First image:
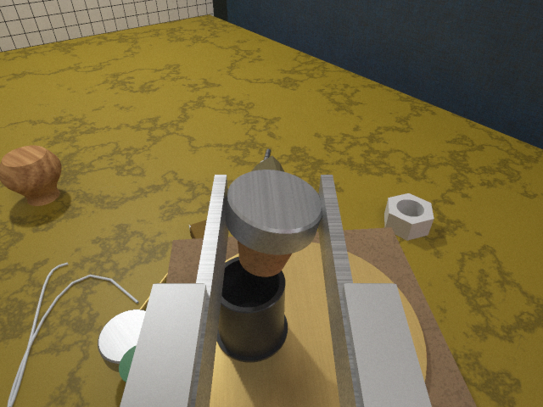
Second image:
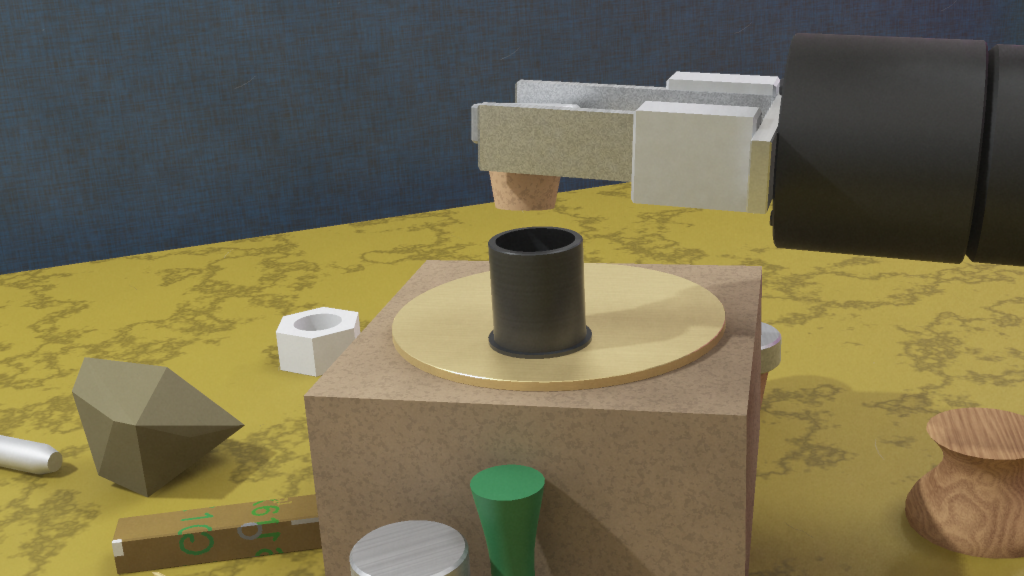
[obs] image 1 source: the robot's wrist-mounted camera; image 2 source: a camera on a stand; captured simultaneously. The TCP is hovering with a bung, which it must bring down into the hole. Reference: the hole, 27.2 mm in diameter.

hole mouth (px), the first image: (248, 281)
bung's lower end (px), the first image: (262, 258)
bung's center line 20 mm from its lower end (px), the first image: (269, 225)
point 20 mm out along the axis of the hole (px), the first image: (247, 249)
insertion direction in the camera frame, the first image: [0.00, 0.77, 0.64]
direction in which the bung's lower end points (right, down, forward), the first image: [-0.17, 0.75, 0.64]
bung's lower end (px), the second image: (524, 207)
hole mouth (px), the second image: (535, 239)
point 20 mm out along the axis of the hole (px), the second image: (532, 182)
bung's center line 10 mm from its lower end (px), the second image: (525, 178)
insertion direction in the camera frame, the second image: [0.05, 0.94, 0.33]
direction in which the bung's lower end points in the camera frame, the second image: [-0.01, 0.98, 0.18]
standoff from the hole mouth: 9.5 mm
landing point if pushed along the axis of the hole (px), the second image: (526, 234)
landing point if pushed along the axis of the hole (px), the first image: (262, 272)

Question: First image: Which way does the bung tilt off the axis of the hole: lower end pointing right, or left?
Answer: left

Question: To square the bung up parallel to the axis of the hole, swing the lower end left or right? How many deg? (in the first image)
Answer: 10 degrees right

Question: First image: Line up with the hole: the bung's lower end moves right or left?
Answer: left

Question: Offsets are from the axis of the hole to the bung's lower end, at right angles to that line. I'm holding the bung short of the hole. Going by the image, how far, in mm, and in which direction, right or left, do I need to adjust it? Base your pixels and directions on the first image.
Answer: 6.2 mm, left

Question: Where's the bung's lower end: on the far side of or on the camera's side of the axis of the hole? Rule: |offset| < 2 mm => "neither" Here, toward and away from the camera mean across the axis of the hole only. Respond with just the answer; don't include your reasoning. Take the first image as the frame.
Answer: far side

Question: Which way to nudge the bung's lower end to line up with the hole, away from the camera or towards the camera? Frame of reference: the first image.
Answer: towards
